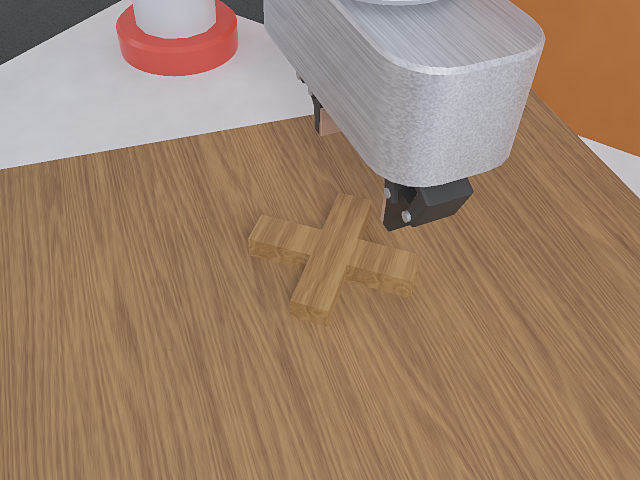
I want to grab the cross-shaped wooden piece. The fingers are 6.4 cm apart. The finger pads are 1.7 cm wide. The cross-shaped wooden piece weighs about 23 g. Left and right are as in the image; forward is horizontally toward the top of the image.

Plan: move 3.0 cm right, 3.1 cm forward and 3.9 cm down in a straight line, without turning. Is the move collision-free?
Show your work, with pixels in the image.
Path of the gripper's tip: [364, 171] to [409, 189]
Height above the table: 6.0 cm to 2.1 cm
Nothing is in the way.
Answer: Yes
